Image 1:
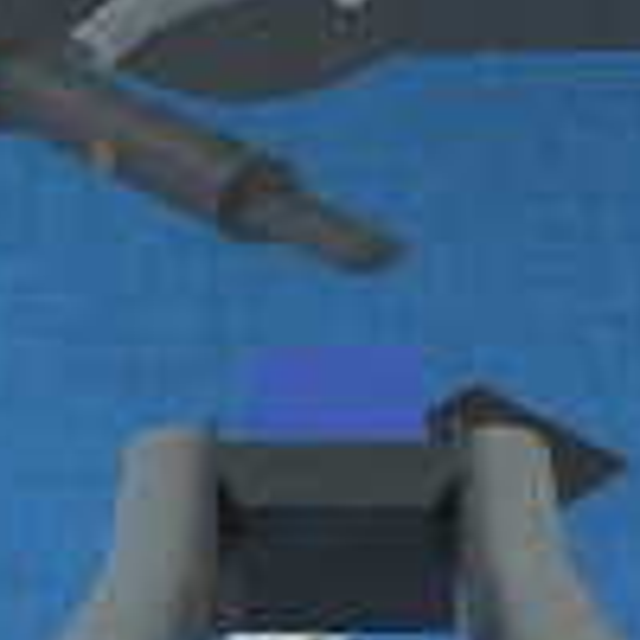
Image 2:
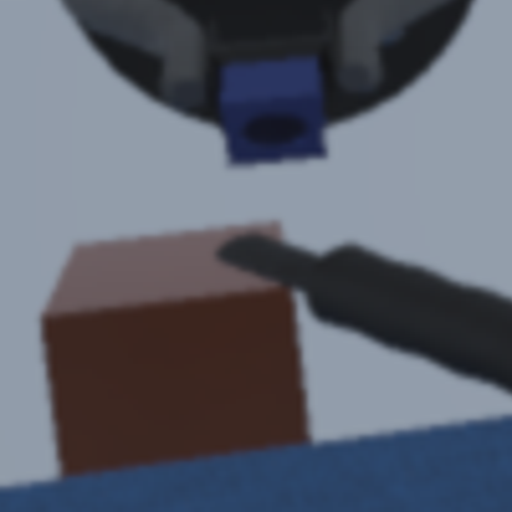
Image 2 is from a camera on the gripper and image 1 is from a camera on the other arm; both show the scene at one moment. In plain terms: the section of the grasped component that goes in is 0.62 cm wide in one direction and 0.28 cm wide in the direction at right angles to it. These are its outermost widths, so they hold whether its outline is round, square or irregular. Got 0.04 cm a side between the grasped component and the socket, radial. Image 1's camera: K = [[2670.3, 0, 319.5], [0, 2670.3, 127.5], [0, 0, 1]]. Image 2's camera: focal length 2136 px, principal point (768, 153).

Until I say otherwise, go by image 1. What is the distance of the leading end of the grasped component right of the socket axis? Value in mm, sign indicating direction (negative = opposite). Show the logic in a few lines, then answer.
Tip at (376, 257), socket at (335, 399)
Gap along the axis ≈ 33.7 mm
Pushed straight in, it lands at (386, 430)
Its miss has a component of 49.7 px right
Scale that way ≈ 15.11 px/mm
Offset = 49.7 / 15.11 = 3.3 mm
Answer: 3.3
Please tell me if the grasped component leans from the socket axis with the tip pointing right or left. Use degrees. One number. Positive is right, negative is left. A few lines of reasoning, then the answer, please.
Tip at (376, 257)
50 mm back along its center line: (66, 108)
If it were straight, that would be at (365, 81)
The difference has a component of 295.8 px left
At about 10.55 px/mm, that's 295.8 / 10.55 = 28.0 mm
Its rear end leans asin(28.0 / 50) = 34° that way, so its tip points right
Answer: 34
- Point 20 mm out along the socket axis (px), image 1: (334, 292)
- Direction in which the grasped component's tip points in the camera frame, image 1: [0.56, 0.24, -0.79]
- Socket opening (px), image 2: (274, 130)
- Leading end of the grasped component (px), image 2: (241, 248)
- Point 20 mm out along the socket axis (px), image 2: (274, 182)
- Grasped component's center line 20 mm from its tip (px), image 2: (365, 292)
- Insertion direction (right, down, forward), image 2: [-0.22, -0.28, 0.94]
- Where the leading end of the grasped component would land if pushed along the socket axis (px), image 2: (245, 152)
